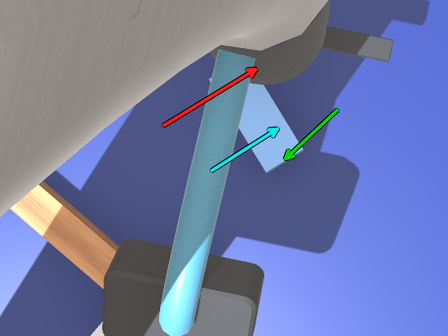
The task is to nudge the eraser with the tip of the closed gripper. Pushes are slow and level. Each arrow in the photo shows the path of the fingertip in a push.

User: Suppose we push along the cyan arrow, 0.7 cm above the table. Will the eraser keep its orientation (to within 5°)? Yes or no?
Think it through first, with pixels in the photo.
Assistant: The push goes from [212, 170] to [277, 128].
In the photo, it goes mostly right.
The center of mass is at [256, 115].
The push's line passes below the center of mass.
Pushing right, below the center of mass, turns it counterclockwise.
Answer: No
